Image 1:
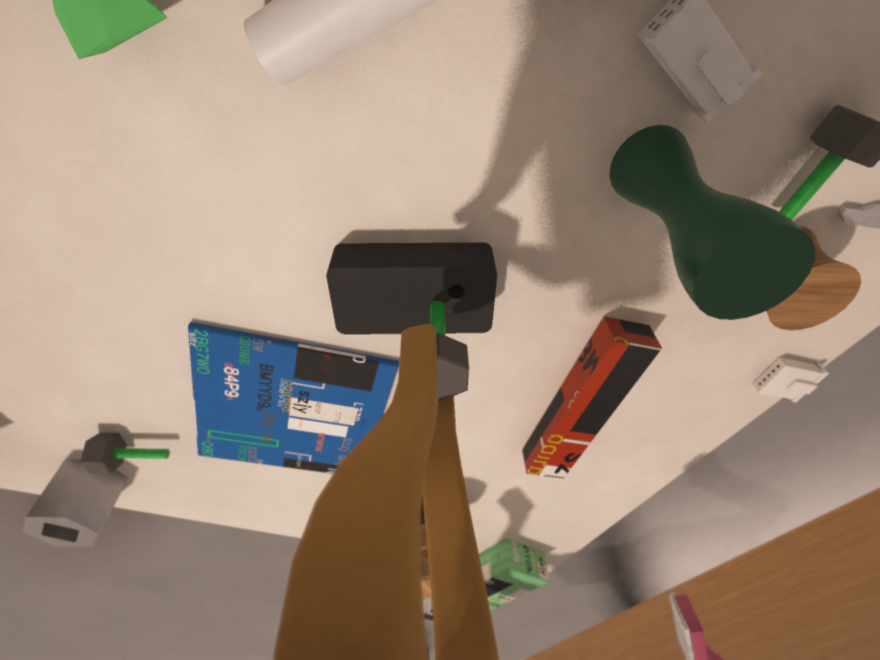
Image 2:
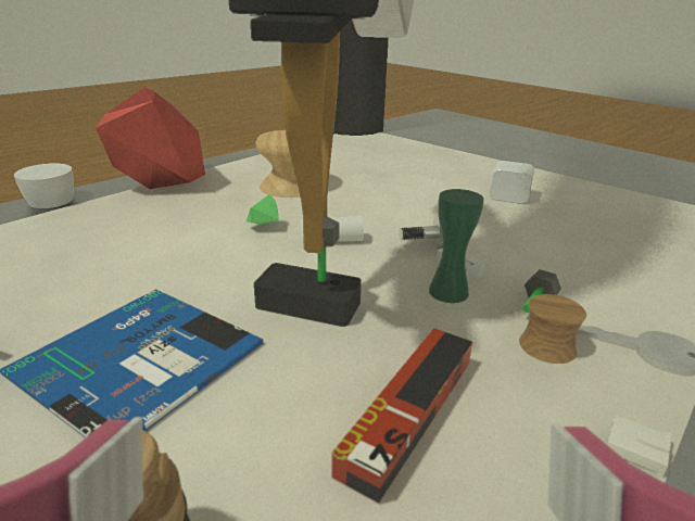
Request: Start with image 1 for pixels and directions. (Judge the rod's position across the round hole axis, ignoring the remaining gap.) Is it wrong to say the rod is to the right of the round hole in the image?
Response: Yes
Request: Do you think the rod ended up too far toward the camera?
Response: No
